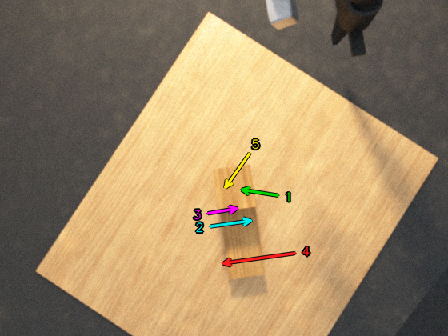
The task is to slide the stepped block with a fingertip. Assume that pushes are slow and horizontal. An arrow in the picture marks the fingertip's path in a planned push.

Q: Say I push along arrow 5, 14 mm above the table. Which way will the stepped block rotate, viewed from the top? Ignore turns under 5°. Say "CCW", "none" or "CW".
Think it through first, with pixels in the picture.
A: The push goes from [249, 153] to [225, 187].
In the picture, it goes mostly down.
The center of mass is at [237, 208].
The push's line passes left of the center of mass.
Pushing down, left of the center of mass, turns it counterclockwise.
Answer: CCW
